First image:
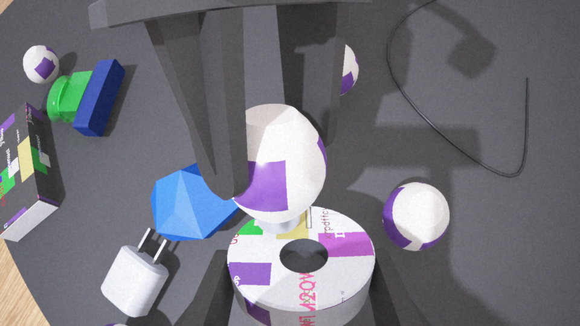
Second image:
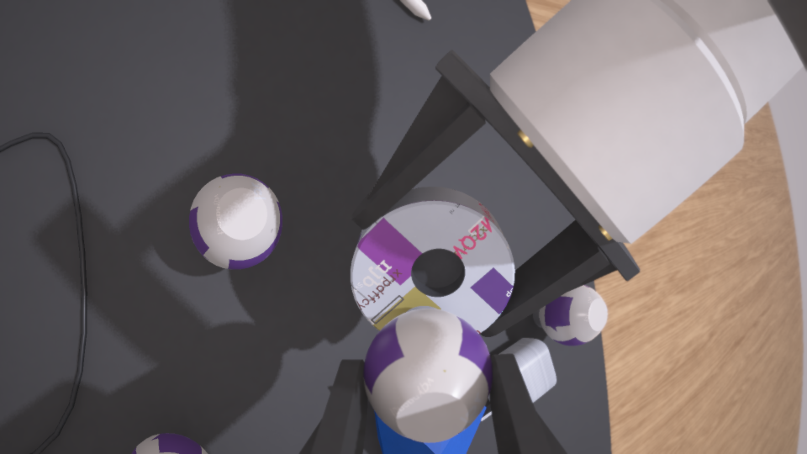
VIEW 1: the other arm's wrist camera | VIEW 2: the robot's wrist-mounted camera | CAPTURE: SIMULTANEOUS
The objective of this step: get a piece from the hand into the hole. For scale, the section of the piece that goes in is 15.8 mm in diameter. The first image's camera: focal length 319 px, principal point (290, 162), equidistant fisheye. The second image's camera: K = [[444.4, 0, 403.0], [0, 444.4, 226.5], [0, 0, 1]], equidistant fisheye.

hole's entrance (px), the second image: (438, 273)
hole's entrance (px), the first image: (303, 255)
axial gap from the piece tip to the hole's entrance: 3 mm
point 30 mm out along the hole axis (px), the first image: (303, 178)

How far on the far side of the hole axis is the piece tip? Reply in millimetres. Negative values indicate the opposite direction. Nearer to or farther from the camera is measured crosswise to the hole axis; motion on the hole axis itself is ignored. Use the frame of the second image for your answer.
17

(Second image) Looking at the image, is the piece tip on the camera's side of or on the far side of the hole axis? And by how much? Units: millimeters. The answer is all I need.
far side, 17 mm
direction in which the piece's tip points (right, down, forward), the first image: [0.05, 0.85, 0.53]
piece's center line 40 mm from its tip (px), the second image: (432, 416)
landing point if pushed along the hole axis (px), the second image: (423, 321)
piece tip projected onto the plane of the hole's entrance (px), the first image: (278, 225)
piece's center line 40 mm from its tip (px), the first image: (269, 117)
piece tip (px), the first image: (278, 219)

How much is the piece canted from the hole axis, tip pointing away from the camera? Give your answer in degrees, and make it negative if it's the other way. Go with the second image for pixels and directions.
1.0

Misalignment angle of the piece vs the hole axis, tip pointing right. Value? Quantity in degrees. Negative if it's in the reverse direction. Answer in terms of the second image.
-2.5

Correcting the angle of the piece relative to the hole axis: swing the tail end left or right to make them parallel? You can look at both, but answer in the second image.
left
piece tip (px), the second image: (423, 326)

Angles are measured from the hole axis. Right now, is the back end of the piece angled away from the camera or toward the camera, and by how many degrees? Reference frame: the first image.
Toward the camera, 2.5 degrees

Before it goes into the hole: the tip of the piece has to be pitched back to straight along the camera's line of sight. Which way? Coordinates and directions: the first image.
Toward the lens
